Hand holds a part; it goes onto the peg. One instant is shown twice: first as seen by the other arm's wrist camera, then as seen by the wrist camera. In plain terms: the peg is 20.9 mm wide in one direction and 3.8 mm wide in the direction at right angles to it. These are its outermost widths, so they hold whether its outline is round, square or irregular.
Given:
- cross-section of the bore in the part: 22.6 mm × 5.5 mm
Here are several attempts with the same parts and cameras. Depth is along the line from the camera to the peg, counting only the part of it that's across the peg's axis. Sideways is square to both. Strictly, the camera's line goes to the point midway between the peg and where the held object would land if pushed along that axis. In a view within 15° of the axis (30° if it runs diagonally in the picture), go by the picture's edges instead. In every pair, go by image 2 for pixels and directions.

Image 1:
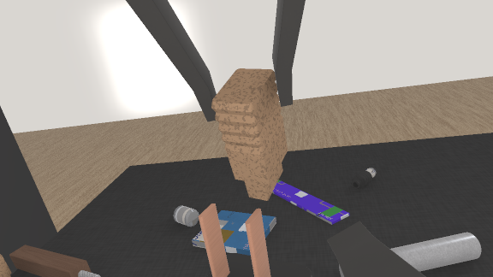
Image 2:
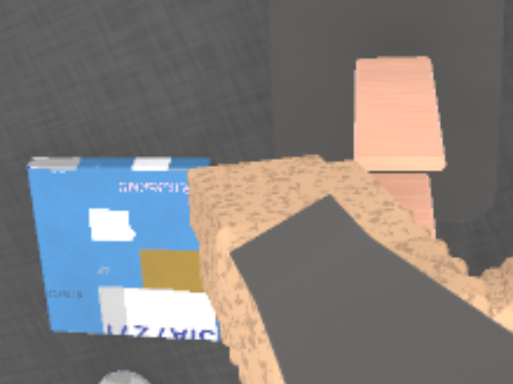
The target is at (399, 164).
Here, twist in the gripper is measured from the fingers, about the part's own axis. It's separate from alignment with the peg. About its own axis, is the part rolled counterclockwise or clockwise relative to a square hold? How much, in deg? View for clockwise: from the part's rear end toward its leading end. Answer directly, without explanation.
Clockwise, 27 degrees

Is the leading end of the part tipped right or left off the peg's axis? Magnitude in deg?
Left, 19 degrees

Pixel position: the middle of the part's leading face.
(254, 191)

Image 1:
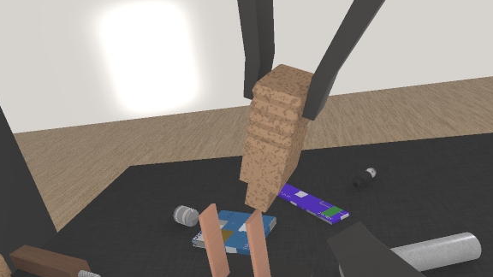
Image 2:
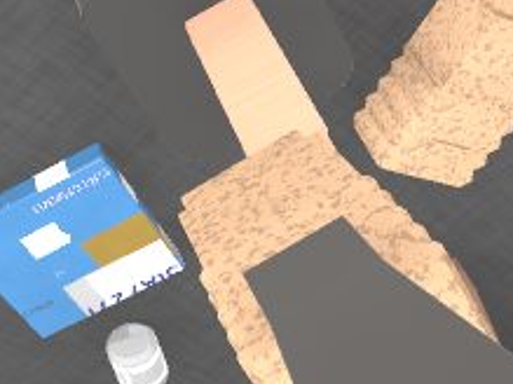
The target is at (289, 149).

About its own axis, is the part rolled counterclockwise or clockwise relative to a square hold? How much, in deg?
0 degrees

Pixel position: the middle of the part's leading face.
(252, 187)

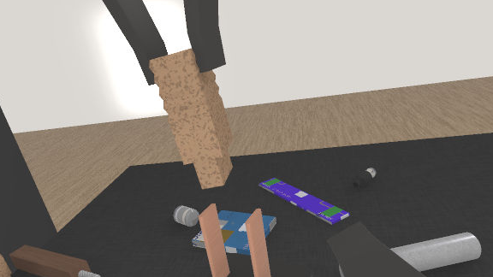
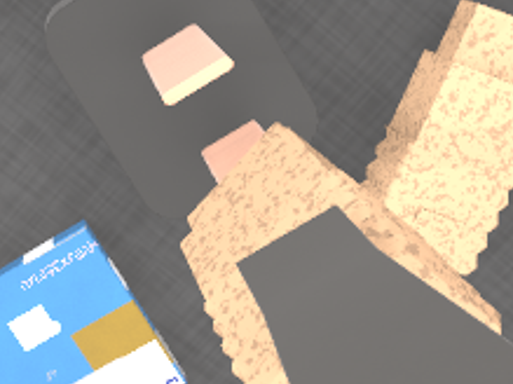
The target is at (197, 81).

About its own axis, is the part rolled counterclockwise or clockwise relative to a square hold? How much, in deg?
Counterclockwise, 18 degrees

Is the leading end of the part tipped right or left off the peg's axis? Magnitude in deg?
Left, 4 degrees

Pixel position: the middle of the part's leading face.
(253, 188)

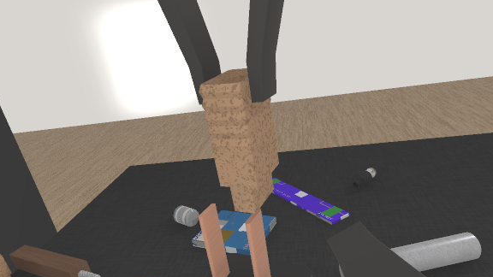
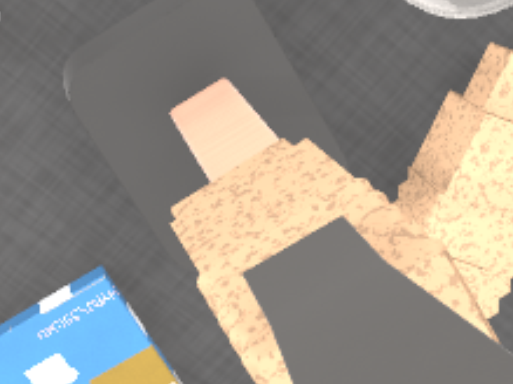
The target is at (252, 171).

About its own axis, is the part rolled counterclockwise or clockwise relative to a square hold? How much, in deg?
0 degrees

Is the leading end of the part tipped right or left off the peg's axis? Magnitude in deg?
Left, 2 degrees

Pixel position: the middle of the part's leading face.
(241, 197)
